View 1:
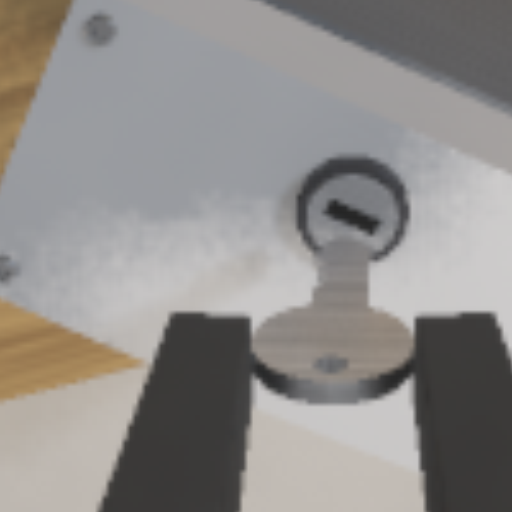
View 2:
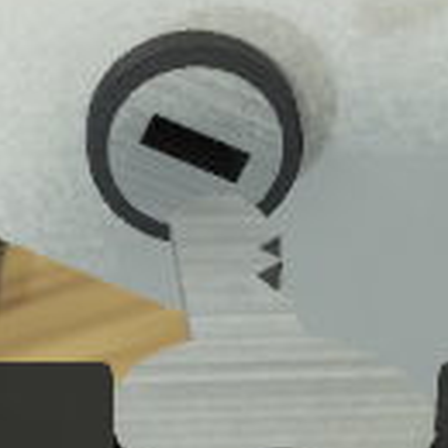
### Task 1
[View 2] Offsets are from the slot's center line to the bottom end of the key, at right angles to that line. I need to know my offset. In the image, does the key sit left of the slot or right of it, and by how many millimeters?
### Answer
Right of it, 1.1 mm
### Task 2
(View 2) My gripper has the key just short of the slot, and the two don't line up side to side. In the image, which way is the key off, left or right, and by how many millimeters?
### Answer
Right, 1.1 mm
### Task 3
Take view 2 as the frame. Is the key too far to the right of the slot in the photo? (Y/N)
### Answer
Y
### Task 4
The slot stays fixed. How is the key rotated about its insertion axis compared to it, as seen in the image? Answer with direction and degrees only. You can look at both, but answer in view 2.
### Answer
counterclockwise 25 degrees
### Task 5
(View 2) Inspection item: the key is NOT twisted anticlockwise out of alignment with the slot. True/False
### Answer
False
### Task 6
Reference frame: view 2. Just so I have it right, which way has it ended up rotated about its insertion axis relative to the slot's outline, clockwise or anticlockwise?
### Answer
Anticlockwise
